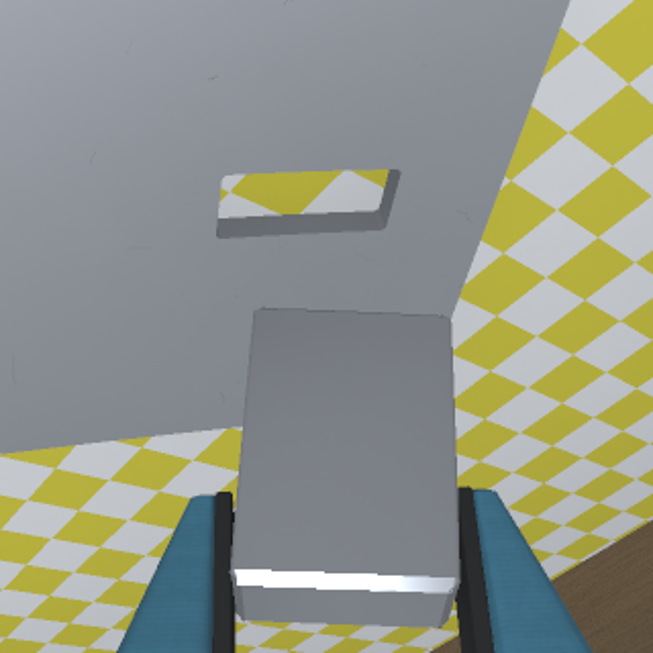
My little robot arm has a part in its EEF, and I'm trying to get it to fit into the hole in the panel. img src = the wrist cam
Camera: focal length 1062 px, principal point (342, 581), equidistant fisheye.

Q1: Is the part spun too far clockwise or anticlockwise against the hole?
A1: anticlockwise
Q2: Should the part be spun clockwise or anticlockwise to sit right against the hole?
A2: clockwise
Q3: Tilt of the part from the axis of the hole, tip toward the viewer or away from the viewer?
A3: away
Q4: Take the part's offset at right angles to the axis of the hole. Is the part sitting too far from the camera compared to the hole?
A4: Yes
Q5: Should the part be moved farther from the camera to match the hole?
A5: No
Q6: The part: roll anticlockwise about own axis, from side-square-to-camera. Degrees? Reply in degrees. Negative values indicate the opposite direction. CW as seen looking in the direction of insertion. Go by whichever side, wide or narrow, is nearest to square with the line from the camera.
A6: -1
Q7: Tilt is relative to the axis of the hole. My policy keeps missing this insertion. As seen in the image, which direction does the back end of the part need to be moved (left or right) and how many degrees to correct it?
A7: Right, 14 degrees
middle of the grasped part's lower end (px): (351, 334)
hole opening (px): (307, 203)
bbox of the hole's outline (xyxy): [215, 169, 402, 239]
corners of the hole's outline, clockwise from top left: (222, 175), (402, 169), (385, 230), (215, 239)
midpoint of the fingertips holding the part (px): (343, 509)
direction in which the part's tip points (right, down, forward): [0.03, -0.90, 0.44]
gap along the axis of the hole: 21.4 mm
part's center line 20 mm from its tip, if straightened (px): (390, 467)
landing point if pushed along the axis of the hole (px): (315, 216)
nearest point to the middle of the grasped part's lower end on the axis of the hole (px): (343, 322)
